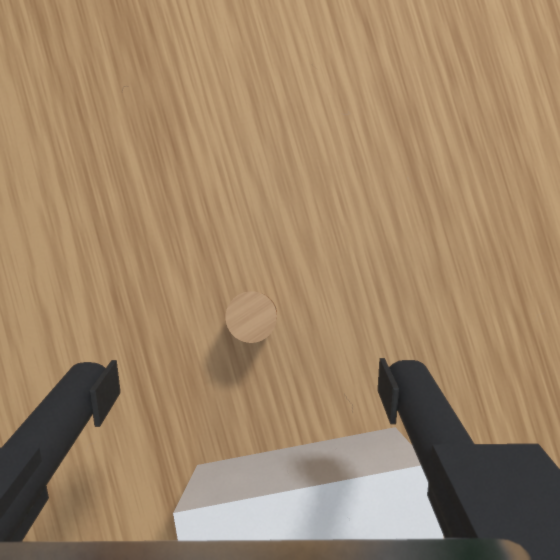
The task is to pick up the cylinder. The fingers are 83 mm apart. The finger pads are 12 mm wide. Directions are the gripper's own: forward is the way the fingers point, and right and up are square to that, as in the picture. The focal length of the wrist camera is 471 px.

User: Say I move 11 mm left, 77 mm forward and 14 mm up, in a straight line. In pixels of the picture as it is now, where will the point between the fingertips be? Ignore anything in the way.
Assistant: (234, 267)

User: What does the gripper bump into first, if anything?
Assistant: Nothing

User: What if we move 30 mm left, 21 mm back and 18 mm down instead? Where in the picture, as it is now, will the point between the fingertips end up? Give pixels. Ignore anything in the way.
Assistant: (141, 467)

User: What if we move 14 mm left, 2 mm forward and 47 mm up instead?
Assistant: (198, 229)

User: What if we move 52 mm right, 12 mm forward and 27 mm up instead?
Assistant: (407, 284)

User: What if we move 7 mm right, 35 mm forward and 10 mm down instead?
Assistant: (272, 353)

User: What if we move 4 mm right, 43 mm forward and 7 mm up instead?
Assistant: (263, 305)

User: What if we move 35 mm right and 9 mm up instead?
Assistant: (360, 350)

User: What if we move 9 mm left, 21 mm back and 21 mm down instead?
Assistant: (215, 473)

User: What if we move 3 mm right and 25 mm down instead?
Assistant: (260, 441)
